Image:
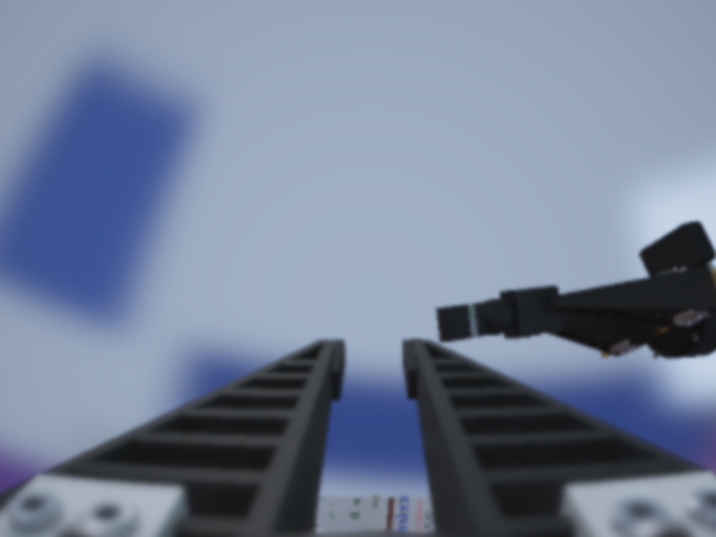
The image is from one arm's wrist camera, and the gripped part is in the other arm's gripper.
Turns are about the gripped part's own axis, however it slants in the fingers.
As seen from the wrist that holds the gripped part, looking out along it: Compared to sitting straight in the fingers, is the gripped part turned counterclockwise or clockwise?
Counterclockwise
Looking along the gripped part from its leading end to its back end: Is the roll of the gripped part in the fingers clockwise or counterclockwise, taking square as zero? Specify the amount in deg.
Clockwise, 19°
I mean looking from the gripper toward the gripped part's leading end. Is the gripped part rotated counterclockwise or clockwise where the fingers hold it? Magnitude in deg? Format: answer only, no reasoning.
Counterclockwise, 19°
